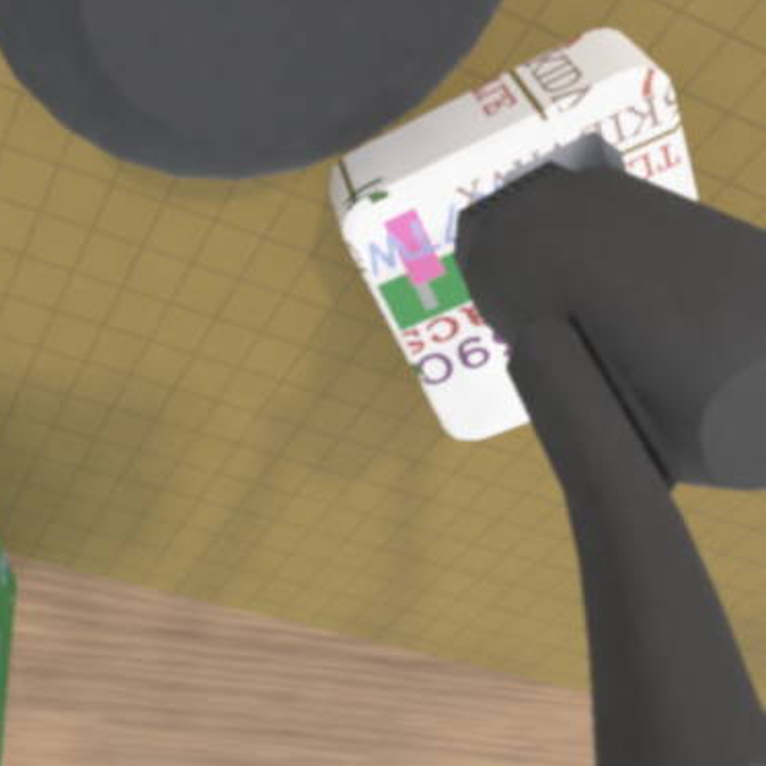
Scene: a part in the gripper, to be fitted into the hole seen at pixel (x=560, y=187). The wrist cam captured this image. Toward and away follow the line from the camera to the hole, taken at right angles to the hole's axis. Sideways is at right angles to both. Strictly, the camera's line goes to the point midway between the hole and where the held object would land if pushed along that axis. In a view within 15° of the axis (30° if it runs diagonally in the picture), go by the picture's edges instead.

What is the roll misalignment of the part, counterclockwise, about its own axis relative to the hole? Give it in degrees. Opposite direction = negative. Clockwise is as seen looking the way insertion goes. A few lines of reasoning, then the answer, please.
Across its tip, its midline runs from (455, 264) to (585, 194)
Matched to the hole, that would run from (456, 266) to (584, 192)
So it's rolled about 2° clockwise
Final answer: -2
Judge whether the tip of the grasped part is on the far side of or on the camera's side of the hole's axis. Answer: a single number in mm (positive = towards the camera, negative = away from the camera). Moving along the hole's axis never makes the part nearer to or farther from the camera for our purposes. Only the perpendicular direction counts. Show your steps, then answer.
Tip at (519, 229), hole at (560, 187)
Gap along the axis ≈ 21.4 mm
Pushed straight in, it lands at (473, 152)
Its miss has a component of 75.7 px towards the camera
Scale that way ≈ 5.27 px/mm
Offset = 75.7 / 5.27 = 14.4 mm
Final answer: 14.4
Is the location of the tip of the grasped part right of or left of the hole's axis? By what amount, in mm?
7.4 mm left
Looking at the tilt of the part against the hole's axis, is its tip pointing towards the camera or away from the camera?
away
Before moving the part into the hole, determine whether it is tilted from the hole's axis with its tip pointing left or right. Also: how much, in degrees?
13 degrees left
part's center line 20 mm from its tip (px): (599, 280)
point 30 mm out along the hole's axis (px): (641, 304)
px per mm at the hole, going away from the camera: 5.1
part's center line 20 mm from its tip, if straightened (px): (574, 322)
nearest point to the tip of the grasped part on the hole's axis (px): (615, 266)
